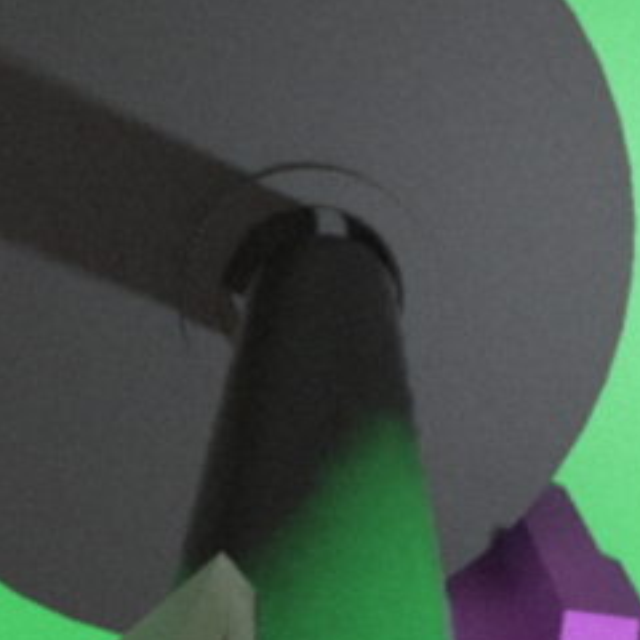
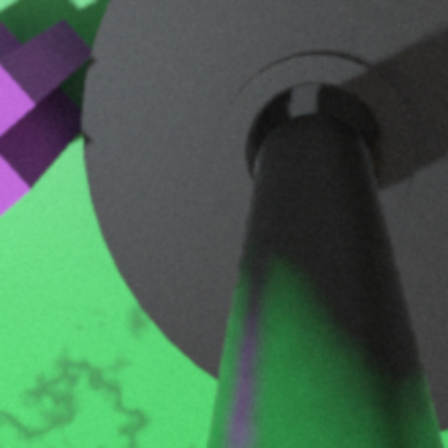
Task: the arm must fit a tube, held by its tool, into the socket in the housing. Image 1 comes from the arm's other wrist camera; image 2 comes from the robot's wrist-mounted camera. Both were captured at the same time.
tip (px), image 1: (321, 309)
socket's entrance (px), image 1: (310, 298)
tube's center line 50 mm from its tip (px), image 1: (316, 427)
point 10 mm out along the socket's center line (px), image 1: (312, 315)
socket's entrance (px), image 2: (316, 151)
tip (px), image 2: (313, 171)
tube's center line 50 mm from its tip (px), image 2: (316, 259)
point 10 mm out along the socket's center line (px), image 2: (316, 166)
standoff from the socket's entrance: 8.9 mm
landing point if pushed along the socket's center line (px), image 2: (314, 158)
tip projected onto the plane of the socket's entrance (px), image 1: (319, 295)
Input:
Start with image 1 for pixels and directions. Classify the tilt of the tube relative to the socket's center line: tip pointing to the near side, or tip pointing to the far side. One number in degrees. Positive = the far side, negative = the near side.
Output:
0
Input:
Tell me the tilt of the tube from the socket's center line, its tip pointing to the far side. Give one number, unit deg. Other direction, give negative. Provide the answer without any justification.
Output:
0
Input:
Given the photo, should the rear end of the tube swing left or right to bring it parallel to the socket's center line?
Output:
right
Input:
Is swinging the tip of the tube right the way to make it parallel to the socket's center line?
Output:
no
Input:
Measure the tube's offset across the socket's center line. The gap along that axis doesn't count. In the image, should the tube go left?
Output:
Yes
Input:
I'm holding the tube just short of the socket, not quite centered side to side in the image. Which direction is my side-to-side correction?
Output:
Leftward.
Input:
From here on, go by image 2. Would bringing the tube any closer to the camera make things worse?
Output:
No
